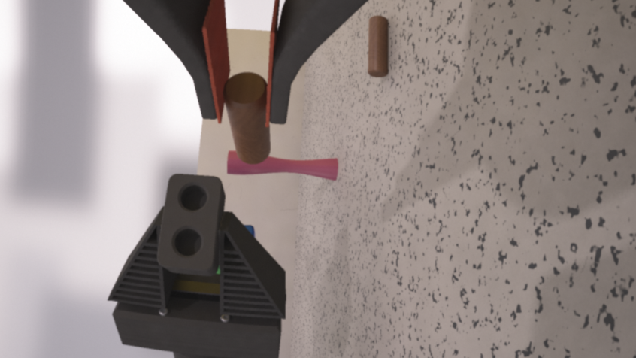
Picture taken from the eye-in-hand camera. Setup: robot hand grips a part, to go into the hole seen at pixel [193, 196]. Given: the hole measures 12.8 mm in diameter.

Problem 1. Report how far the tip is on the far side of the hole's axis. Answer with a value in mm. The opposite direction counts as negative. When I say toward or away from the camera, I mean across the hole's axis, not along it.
-11.4

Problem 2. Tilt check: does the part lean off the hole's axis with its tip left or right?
Right

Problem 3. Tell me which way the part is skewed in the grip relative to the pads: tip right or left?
Right
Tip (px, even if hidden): (253, 149)
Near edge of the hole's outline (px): (196, 209)
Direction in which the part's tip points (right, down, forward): [-0.07, 0.35, 0.94]
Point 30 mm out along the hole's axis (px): (181, 172)
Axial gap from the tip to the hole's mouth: 56.1 mm
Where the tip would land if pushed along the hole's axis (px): (255, 202)
